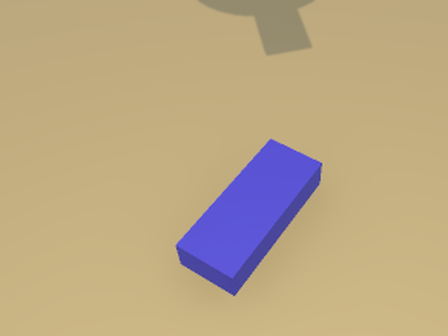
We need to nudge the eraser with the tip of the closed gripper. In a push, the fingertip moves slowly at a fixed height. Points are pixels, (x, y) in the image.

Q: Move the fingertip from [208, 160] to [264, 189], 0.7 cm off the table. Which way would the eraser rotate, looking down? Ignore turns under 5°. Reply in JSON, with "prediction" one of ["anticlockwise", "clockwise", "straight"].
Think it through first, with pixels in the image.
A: In the image, it goes mostly right.
The center of mass is at [253, 211].
The push's line passes above the center of mass.
Pushing right, above the center of mass, turns it clockwise.
Answer: {"prediction": "clockwise"}
